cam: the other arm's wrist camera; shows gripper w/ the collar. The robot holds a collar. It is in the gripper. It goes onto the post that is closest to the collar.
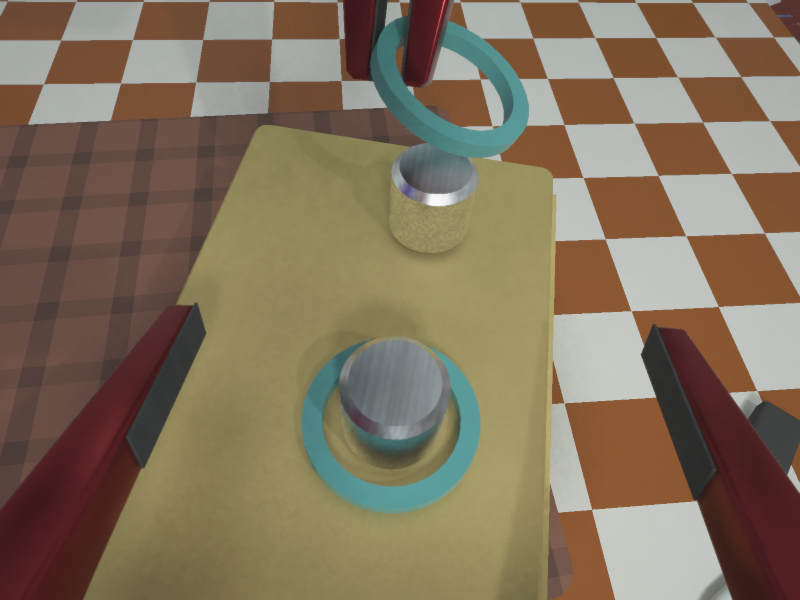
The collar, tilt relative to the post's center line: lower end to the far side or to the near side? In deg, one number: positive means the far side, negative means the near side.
1.6
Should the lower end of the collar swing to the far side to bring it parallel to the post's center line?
no
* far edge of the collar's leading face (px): (455, 41)
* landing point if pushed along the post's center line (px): (440, 142)
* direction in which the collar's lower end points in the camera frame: [-0.39, 0.44, 0.81]
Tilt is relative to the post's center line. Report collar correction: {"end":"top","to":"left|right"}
{"end":"top","to":"left"}
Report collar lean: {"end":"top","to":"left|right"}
{"end":"top","to":"right"}
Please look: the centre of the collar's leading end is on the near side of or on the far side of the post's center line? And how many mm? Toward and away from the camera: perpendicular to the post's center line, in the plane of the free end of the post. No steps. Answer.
10.0 mm to the far side
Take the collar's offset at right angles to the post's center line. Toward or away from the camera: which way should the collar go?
Toward the camera
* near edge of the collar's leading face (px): (439, 149)
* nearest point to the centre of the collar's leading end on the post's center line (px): (442, 117)
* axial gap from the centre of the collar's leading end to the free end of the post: 16.7 mm
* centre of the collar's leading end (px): (448, 91)
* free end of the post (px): (435, 167)
